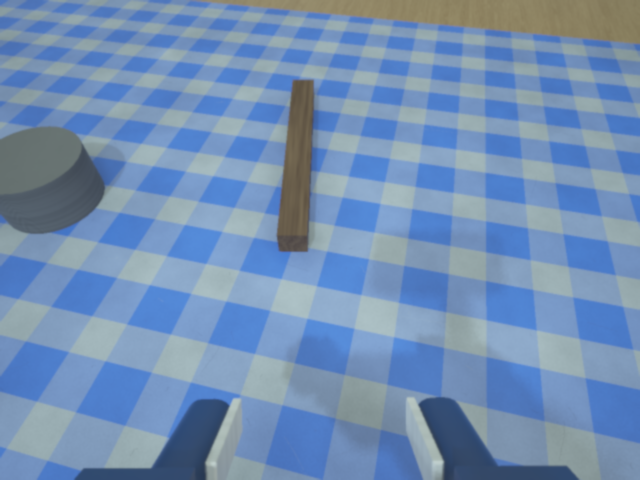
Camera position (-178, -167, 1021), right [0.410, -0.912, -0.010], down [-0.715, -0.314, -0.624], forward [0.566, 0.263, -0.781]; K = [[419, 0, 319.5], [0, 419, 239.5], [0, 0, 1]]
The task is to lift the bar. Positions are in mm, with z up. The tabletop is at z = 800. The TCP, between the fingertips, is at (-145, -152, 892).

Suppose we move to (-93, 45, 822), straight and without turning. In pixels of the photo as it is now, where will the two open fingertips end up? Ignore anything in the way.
(27, 234) and (105, 234)

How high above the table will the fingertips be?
22 mm

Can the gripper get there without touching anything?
Yes.
